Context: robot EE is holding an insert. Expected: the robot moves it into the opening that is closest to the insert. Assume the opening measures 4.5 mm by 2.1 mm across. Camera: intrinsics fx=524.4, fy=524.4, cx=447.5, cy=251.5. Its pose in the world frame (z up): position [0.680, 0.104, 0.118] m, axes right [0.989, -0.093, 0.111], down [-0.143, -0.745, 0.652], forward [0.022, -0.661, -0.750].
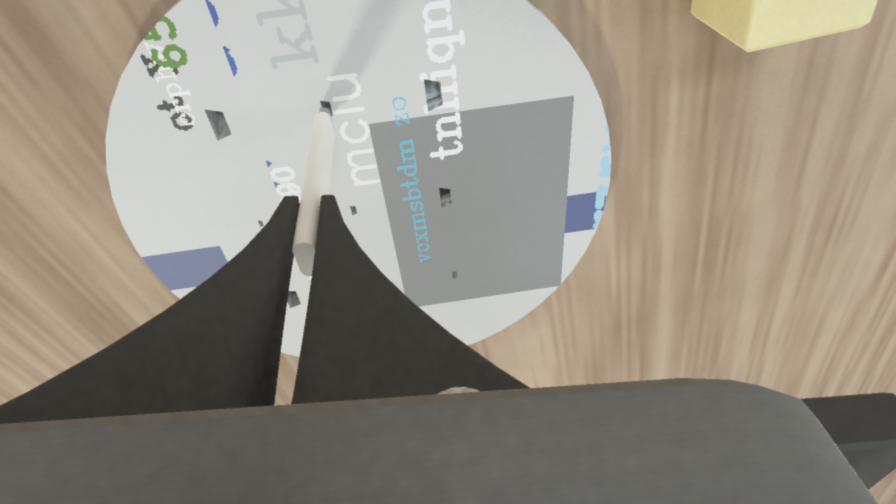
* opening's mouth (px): (326, 109)
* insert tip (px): (326, 114)
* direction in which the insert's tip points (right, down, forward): [-0.12, -0.65, 0.75]
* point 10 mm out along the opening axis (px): (323, 131)
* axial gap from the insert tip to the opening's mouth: 0.9 mm
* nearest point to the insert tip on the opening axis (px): (326, 111)
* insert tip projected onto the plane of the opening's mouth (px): (326, 113)

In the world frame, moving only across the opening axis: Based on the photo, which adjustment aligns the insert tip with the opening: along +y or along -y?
+y

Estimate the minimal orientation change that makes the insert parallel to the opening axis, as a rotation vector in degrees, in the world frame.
[0, 0, 0]

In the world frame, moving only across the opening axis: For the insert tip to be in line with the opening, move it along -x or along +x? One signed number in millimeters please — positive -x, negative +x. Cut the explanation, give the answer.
-0.3

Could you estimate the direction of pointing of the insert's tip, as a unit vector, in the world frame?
[0.00, -0.01, -1.00]
